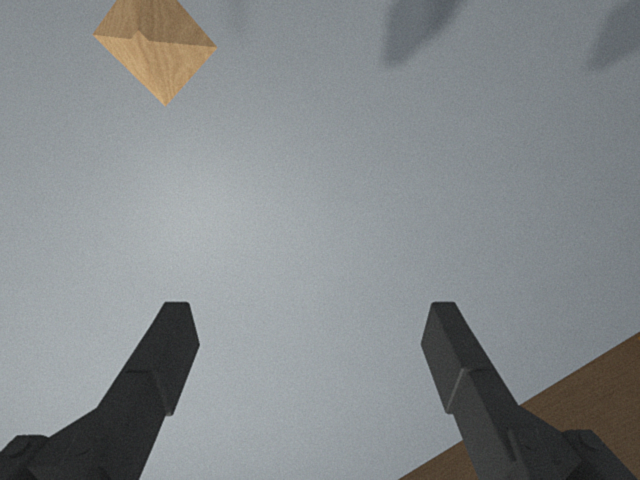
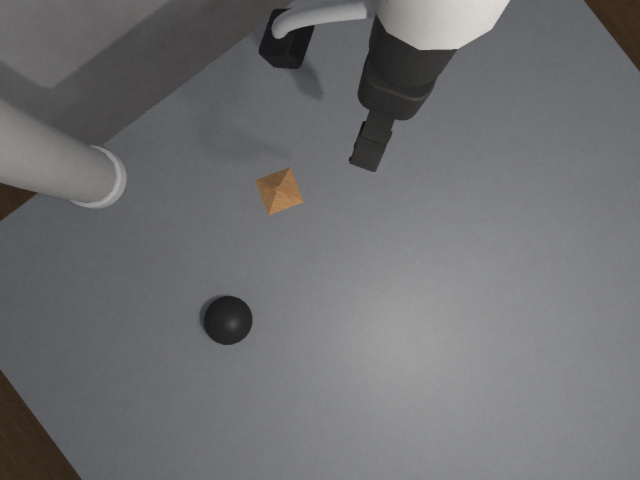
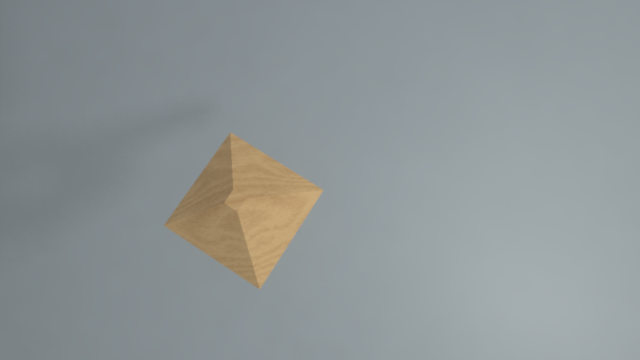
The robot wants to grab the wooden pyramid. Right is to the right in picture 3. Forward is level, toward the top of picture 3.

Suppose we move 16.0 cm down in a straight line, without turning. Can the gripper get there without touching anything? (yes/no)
no
